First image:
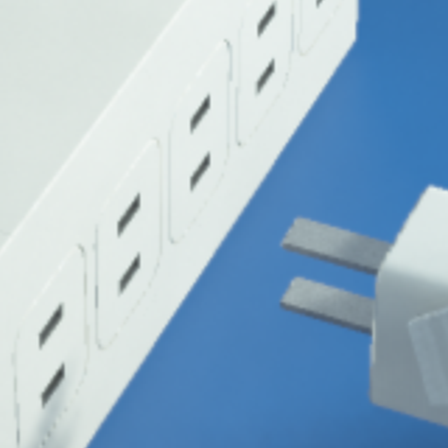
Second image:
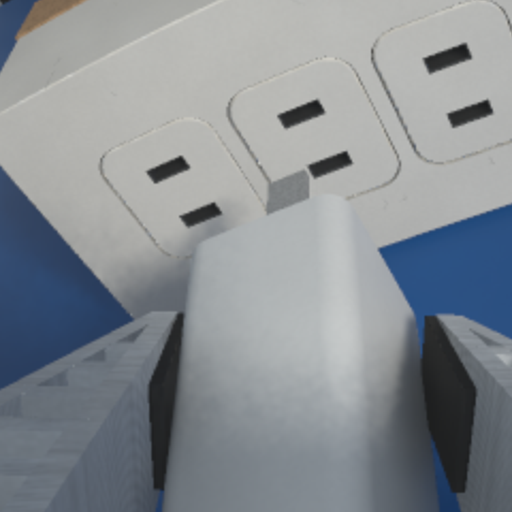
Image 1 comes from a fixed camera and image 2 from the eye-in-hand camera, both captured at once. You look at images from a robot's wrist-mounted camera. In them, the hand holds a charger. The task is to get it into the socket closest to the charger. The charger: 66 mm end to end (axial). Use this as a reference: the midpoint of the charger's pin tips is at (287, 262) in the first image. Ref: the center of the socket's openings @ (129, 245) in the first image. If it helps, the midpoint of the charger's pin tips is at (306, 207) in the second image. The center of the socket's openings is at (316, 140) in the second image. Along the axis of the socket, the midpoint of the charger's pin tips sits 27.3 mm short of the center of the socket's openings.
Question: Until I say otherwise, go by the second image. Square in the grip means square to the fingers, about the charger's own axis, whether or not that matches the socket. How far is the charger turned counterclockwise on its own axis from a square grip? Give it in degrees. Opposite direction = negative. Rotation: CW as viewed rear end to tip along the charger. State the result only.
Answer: 28
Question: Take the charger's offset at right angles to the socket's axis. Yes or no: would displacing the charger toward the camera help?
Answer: No
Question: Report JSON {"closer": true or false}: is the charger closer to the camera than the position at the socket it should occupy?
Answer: {"closer": true}
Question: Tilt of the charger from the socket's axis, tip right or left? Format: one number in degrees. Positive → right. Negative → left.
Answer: 0
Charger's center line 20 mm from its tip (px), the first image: (408, 297)
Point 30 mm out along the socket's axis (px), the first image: (302, 296)
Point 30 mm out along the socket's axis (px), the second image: (320, 245)
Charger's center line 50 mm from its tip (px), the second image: (311, 479)
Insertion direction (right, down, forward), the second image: [0.03, -0.76, 0.65]
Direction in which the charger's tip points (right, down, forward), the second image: [0.03, -0.76, 0.65]
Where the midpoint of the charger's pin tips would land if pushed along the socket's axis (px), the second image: (304, 115)
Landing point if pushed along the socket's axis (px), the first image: (129, 216)
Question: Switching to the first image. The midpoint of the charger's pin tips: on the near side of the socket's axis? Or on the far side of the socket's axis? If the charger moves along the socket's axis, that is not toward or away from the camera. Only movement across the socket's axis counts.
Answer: Near side
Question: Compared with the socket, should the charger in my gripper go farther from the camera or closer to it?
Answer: It should go farther from the camera.
